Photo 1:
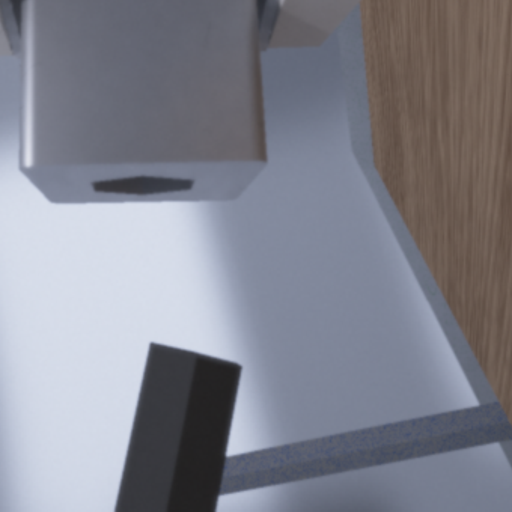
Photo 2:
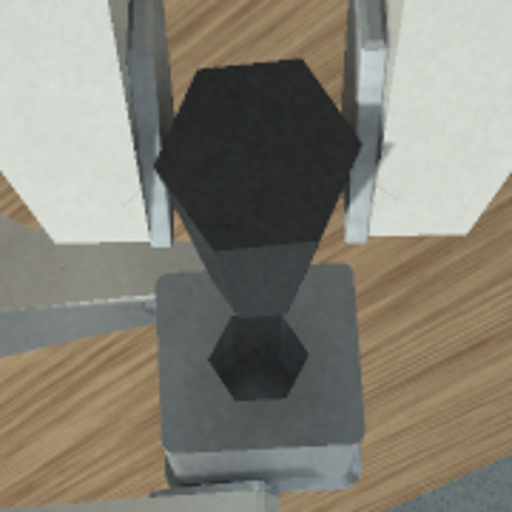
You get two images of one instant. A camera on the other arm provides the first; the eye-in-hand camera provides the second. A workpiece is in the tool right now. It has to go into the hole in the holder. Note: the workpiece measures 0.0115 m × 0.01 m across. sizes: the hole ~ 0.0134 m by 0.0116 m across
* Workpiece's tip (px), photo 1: (194, 353)
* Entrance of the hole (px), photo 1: (142, 186)
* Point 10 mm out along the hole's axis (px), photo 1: (144, 273)
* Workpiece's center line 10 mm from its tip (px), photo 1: (175, 448)
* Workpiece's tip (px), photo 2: (259, 273)
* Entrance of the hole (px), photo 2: (258, 357)
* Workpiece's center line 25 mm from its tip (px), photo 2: (259, 253)
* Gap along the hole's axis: 19 mm
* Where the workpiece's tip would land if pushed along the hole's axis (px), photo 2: (260, 318)
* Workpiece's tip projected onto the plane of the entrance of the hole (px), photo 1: (188, 185)

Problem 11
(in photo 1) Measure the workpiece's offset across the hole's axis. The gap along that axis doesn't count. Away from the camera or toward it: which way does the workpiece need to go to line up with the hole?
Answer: toward

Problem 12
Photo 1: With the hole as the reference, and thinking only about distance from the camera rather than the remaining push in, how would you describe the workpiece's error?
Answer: Further from the camera than the target

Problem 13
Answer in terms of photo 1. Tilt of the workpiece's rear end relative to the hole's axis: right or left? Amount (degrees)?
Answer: 14 deg left

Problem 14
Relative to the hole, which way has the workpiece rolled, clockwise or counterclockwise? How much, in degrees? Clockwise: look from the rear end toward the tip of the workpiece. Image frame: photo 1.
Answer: 2 deg counterclockwise

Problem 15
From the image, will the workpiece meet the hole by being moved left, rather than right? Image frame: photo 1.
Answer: Yes

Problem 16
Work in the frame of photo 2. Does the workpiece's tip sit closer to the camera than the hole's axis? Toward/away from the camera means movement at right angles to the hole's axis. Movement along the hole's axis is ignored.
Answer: No
